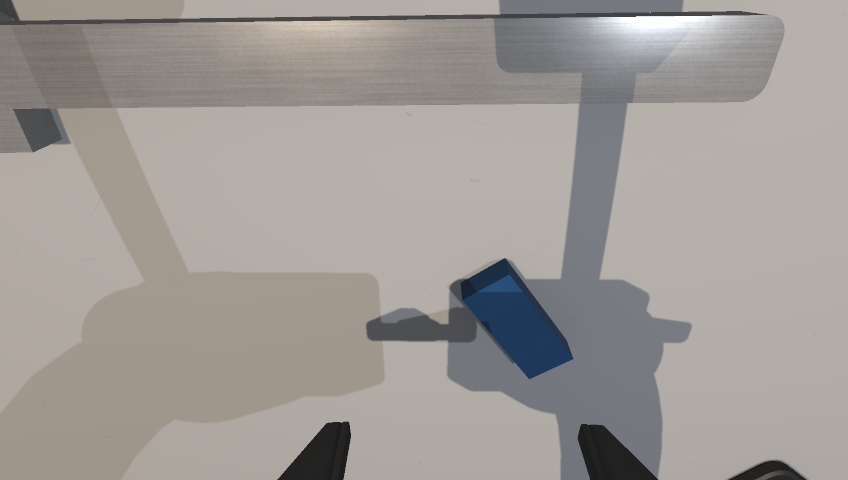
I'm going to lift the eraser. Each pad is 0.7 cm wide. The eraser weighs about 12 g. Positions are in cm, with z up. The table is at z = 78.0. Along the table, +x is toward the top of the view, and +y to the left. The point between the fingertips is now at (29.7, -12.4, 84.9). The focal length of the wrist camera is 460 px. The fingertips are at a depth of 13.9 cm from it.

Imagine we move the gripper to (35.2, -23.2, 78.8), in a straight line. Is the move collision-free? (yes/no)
yes

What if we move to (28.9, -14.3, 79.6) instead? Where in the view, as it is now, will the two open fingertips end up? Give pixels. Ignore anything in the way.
(416, 331) and (584, 333)

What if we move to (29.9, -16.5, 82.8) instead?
(478, 373) and (682, 375)

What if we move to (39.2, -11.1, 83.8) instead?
(262, 104) and (576, 104)

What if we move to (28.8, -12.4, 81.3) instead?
(366, 363) and (548, 364)
